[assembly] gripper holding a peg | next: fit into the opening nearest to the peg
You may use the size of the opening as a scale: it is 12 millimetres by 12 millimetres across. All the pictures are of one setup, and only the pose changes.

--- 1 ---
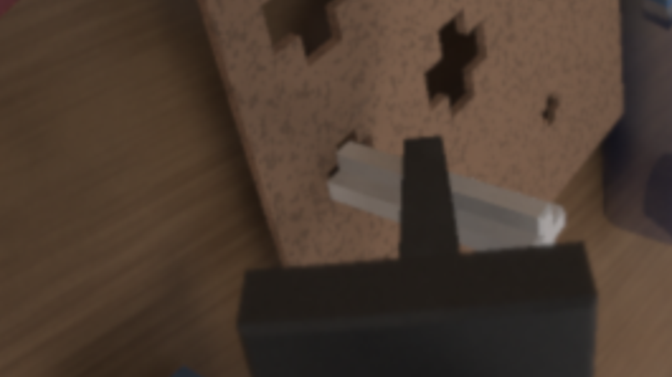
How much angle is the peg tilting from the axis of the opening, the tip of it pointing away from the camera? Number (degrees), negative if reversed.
0
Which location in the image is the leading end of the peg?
x=345, y=171
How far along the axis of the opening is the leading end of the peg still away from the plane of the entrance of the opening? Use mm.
0.2 mm

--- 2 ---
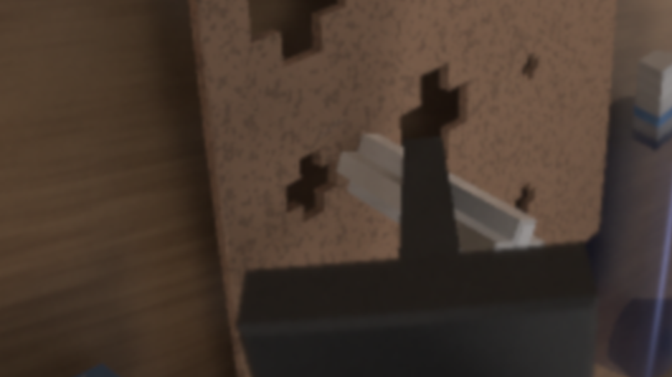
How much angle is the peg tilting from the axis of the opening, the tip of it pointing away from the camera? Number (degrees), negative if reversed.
9
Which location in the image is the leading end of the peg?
x=361, y=161
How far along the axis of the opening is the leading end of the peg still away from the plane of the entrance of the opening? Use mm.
1.1 mm

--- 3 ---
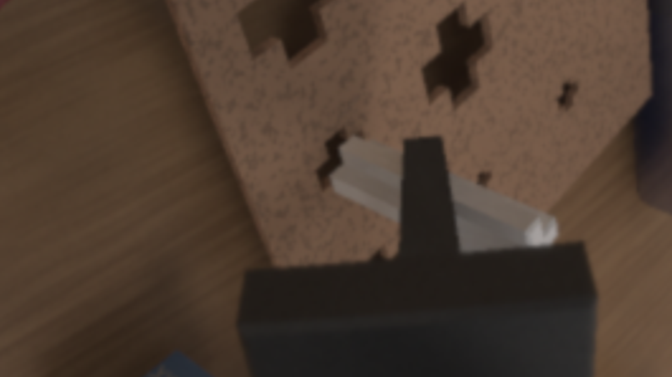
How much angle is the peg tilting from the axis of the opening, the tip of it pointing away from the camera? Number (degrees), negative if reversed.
0
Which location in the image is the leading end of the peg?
x=351, y=163
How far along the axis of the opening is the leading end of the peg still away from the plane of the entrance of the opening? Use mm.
2.4 mm

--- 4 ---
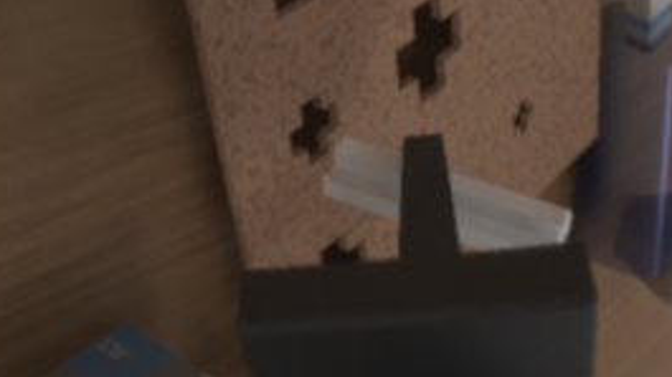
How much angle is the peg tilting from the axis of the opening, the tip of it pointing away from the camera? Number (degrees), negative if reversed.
-19
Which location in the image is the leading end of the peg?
x=336, y=165
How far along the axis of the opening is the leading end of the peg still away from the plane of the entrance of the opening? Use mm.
6.9 mm

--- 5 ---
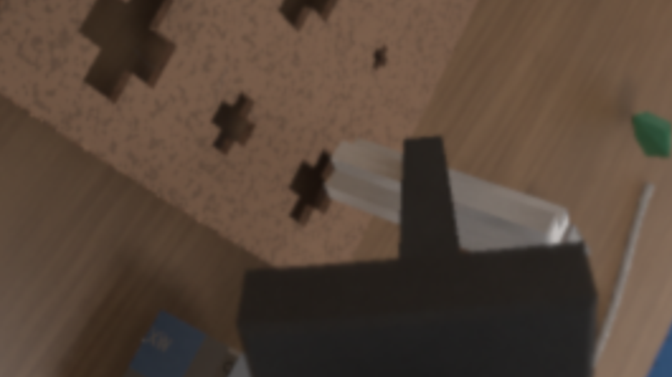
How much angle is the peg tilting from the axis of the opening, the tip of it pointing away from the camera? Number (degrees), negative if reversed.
-7
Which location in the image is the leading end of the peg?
x=341, y=166
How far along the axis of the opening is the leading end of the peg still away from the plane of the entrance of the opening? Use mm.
29.2 mm

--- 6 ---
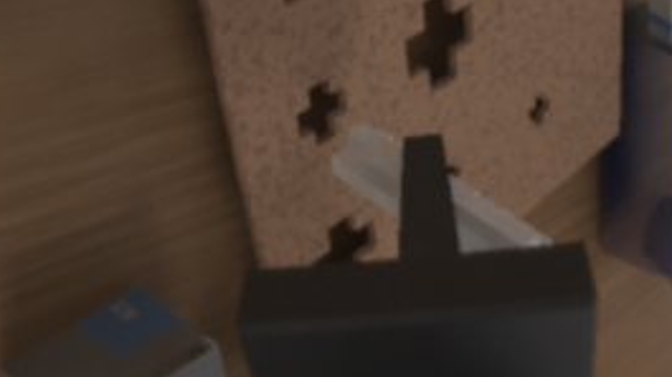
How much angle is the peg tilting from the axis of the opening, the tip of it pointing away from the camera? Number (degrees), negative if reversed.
-3
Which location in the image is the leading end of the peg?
x=353, y=149
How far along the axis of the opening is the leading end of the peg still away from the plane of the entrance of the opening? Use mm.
11.5 mm

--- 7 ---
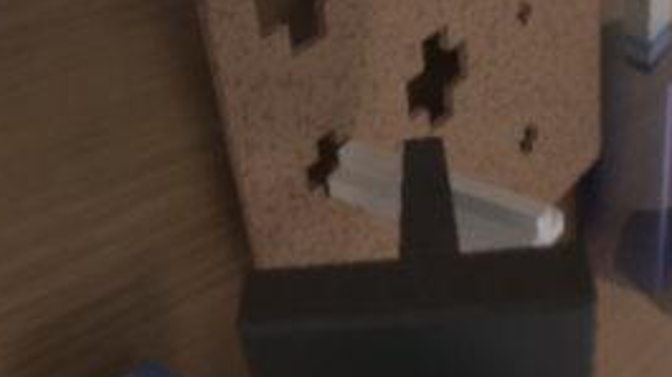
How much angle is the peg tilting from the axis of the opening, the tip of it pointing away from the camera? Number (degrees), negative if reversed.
0
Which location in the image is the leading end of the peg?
x=346, y=169
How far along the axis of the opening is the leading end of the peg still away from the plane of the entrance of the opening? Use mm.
3.7 mm

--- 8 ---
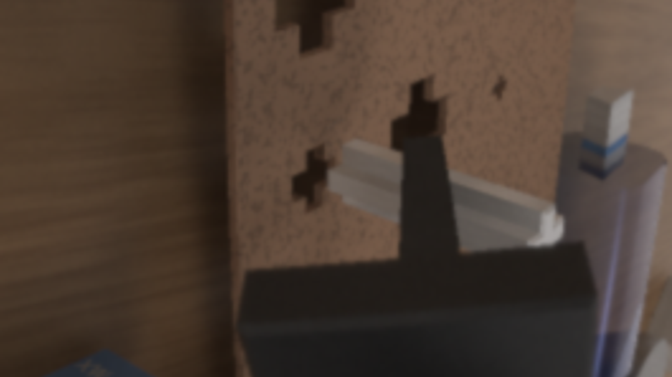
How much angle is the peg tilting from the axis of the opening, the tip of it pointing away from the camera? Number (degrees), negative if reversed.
2
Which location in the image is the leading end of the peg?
x=346, y=169
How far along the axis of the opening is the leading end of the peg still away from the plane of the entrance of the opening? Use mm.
6.1 mm
